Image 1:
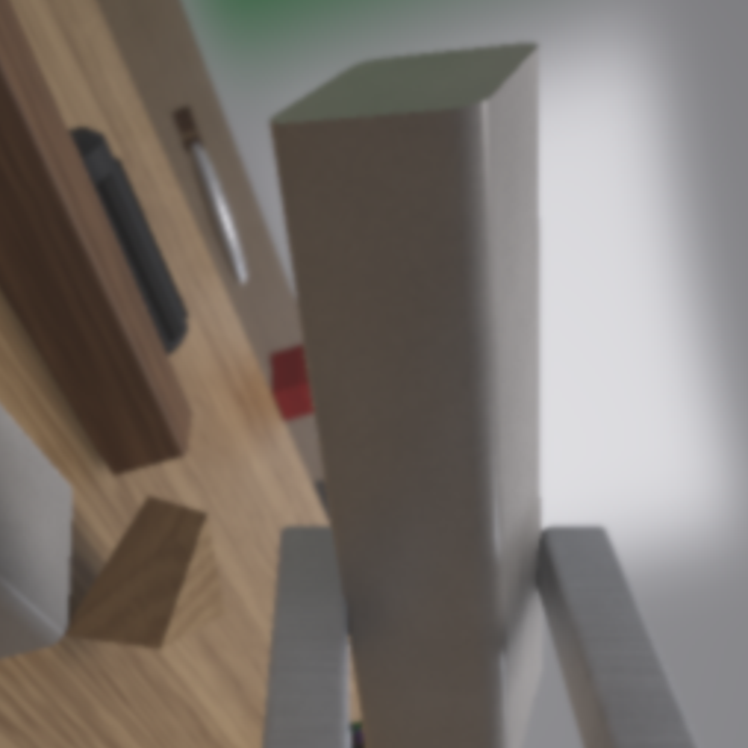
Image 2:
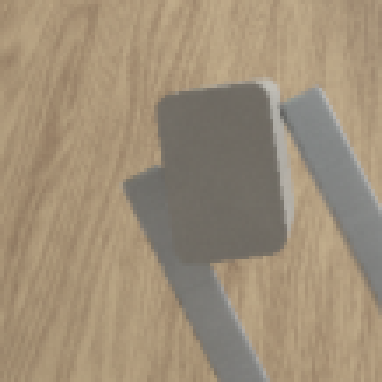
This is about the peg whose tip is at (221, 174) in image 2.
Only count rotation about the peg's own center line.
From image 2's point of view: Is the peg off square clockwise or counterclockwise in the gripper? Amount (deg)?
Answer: clockwise, 19°
